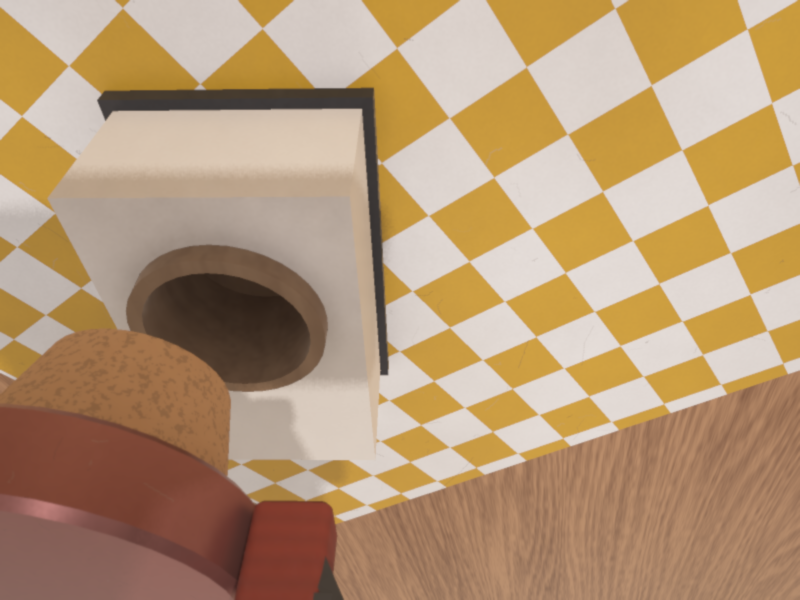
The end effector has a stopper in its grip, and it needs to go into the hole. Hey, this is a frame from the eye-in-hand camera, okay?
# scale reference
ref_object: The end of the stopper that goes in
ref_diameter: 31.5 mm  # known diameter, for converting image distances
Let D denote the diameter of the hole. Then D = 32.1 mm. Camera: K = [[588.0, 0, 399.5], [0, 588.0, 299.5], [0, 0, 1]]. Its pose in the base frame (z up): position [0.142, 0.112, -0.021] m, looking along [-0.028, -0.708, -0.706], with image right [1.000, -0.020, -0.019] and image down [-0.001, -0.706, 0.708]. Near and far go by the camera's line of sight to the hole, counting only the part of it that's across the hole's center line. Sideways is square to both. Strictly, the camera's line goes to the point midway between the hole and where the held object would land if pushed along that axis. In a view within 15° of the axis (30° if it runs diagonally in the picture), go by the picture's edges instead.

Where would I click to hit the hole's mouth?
(227, 333)

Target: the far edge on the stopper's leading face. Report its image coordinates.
(130, 429)

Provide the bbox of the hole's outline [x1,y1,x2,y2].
[142, 273, 310, 383]

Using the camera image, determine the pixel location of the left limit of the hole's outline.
(143, 308)

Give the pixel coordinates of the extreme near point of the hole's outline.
(249, 280)

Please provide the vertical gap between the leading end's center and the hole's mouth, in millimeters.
25.5

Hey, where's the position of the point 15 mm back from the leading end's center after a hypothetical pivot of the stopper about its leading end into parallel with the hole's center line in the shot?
(102, 485)

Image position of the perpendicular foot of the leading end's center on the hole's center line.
(192, 450)

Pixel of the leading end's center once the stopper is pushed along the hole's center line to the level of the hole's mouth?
(189, 268)

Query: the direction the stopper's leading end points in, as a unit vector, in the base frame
[0.04, 0.00, -1.00]

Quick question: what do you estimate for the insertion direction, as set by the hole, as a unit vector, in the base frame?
[0.00, 0.00, -1.00]

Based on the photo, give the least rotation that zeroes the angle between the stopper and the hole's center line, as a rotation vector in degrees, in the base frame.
[0, 2, 0]

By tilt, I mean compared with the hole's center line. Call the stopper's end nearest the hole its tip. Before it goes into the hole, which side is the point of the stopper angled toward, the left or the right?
It's angled toward the right.

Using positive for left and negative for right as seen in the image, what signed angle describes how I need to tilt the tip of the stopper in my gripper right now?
2°

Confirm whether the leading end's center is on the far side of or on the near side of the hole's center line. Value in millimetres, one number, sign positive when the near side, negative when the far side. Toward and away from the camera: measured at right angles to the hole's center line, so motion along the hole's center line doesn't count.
14.0

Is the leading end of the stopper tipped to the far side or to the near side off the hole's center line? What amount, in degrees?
1 degree to the near side

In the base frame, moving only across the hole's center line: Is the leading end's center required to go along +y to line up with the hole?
No

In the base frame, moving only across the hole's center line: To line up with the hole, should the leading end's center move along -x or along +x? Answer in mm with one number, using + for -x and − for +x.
-2.8
